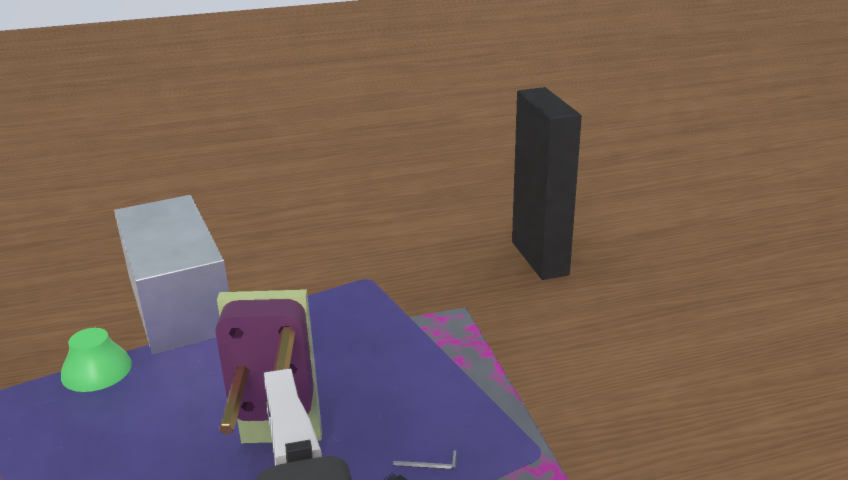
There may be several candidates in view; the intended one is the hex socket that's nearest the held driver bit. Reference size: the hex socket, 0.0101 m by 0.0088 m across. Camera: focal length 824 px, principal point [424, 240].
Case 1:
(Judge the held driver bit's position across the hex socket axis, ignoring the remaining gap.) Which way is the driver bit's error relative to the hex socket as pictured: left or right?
Right
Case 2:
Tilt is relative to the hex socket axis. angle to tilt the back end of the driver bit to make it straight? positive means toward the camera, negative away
+3°
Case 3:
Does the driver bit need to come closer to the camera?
No.
